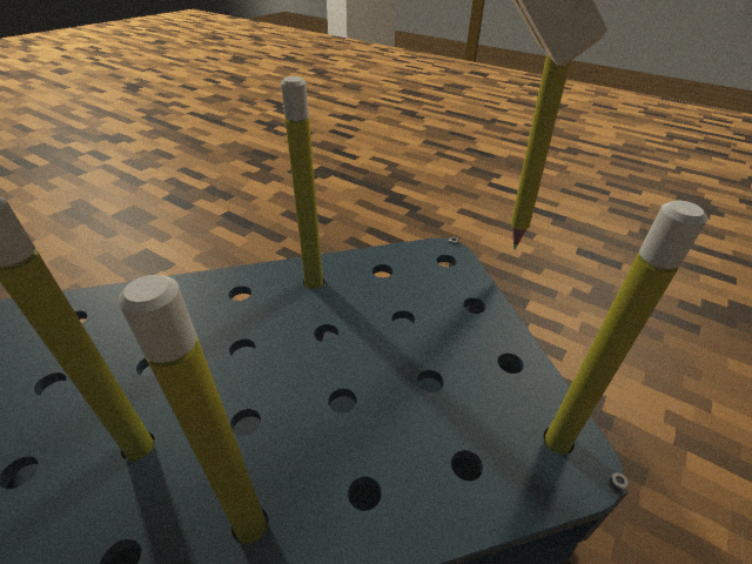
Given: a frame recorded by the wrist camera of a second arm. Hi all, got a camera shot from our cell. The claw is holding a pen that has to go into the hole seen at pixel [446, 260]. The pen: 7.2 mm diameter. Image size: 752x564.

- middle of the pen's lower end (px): (514, 249)
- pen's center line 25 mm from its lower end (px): (527, 195)
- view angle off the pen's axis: 55 deg
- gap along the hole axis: 10.1 mm
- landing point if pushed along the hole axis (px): (509, 268)
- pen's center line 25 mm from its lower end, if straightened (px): (529, 194)
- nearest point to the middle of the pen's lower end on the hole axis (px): (449, 241)
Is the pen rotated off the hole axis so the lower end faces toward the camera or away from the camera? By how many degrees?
1 deg away
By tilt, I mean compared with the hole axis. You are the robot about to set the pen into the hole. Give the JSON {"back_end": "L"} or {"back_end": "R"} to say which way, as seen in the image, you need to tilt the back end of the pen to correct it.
{"back_end": "R"}
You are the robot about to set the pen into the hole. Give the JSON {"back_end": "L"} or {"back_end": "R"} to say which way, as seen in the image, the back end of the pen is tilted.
{"back_end": "L"}
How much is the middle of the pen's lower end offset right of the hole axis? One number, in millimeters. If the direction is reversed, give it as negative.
+26.4
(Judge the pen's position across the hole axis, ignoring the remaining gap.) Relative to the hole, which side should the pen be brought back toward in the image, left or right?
Left
